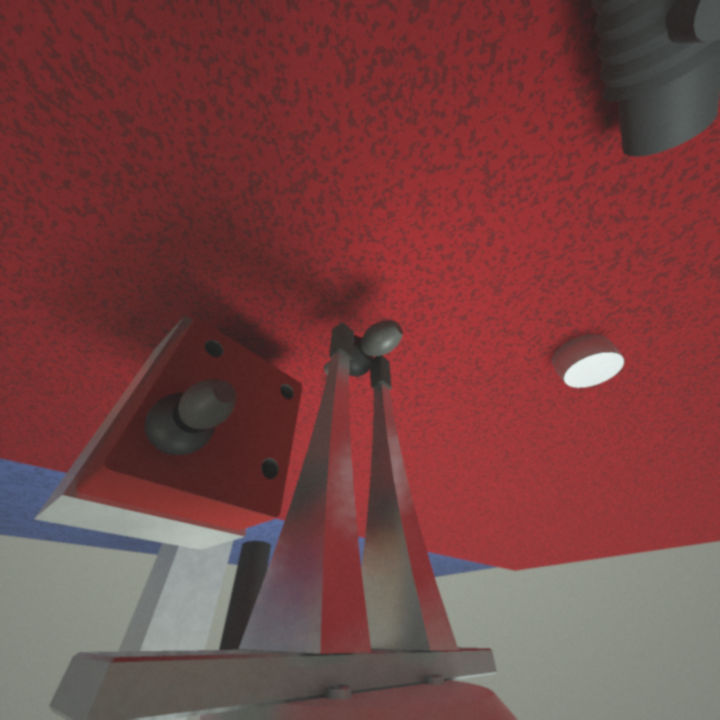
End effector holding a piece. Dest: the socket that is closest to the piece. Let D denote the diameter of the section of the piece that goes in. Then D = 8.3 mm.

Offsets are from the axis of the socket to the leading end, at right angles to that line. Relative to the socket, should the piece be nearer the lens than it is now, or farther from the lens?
Nearer
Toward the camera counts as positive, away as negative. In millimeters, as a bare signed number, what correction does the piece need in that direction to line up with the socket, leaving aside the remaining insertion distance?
6.1
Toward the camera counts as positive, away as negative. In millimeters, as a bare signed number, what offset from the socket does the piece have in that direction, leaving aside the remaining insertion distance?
-6.1
